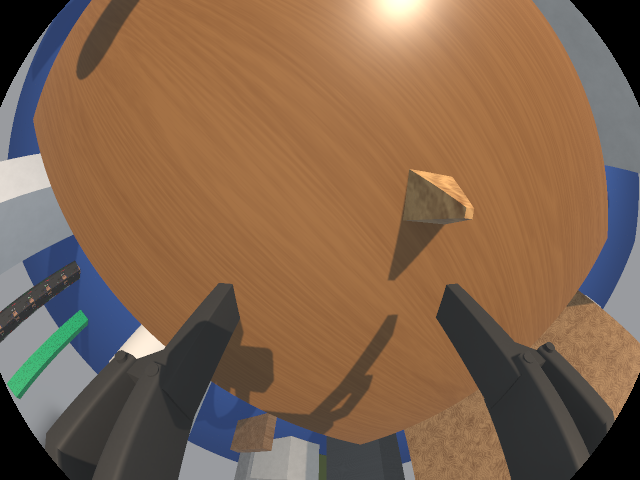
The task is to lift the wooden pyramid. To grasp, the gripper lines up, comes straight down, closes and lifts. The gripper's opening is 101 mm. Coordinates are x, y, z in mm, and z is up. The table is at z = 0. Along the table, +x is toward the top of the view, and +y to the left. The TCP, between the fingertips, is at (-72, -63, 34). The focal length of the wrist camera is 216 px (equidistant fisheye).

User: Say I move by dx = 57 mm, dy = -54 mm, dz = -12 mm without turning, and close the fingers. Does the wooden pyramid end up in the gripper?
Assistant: Yes
